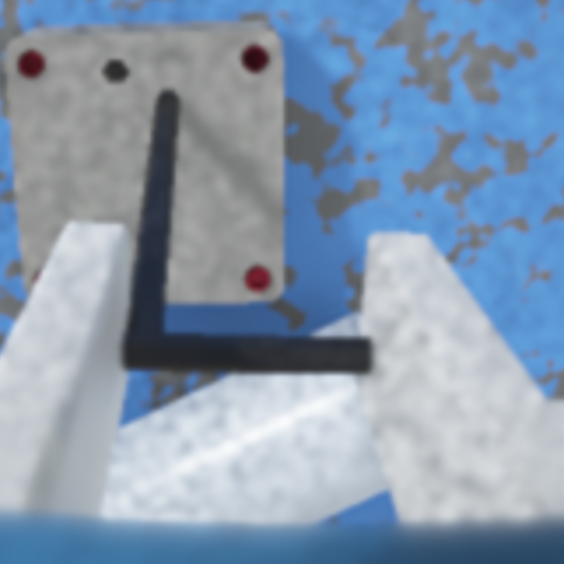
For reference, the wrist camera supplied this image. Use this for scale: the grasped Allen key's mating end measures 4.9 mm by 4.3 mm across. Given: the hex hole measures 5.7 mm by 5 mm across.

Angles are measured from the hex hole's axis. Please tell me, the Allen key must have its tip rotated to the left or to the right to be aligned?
To the right.

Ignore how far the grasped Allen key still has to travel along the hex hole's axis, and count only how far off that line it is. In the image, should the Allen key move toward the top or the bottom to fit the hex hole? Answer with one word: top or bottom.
top

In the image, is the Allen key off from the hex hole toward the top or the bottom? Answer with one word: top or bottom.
bottom

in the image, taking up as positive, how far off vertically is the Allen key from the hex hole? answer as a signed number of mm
-5.3 mm

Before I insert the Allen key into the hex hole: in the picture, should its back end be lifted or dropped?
Lifted

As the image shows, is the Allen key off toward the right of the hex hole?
Yes

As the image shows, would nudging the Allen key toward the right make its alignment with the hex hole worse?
Yes

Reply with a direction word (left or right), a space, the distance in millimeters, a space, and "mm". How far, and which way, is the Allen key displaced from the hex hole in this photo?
right 10.4 mm
